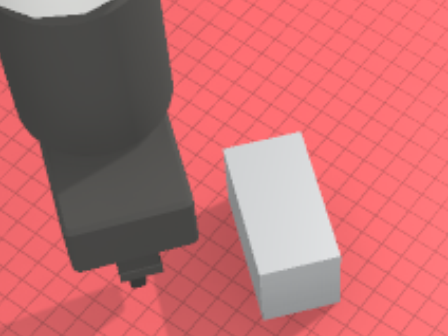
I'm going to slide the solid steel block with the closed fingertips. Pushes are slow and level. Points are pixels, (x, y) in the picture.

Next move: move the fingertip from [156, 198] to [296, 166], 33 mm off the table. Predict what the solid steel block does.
It slides, and turns clockwise by about 45° (seen from above).
